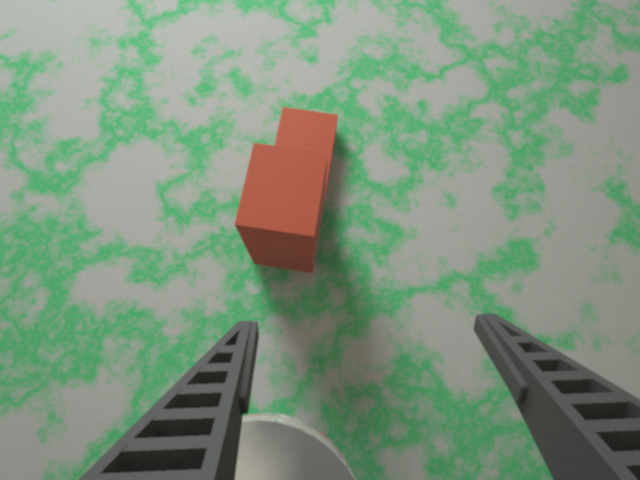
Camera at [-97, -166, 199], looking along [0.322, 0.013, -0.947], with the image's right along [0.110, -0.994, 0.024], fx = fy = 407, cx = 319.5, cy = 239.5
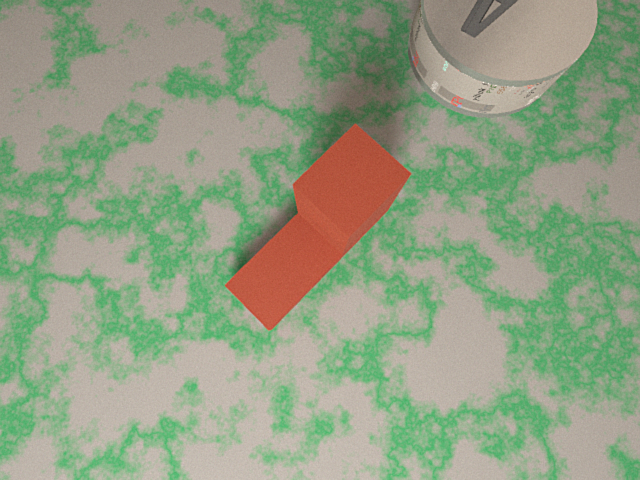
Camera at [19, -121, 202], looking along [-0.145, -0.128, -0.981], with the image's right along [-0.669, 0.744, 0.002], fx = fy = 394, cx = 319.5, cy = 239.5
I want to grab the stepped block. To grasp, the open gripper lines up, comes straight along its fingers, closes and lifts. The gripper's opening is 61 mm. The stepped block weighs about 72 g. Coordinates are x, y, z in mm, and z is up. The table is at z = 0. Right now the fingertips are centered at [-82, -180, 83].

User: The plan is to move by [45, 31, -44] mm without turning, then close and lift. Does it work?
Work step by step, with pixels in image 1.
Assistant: Open fingertips: [215, 222] and [360, 219]
Their height above the table: 39 mm
Way in: clear.
The fingers overlap it by 21 mm from their tips.
Width at the pads: 31 mm
Once gripped, the pads press on it head-on.
Weight: about 72 g
Center of mass: [291, 198]
The pads can hold that.
Answer: Yes.

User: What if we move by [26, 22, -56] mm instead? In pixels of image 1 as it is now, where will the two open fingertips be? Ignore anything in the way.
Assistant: [233, 277] and [374, 273]

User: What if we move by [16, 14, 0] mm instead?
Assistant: [220, 268] and [427, 263]

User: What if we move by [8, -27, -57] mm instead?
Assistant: [342, 332] and [486, 327]

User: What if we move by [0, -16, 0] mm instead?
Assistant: [315, 334] and [530, 328]
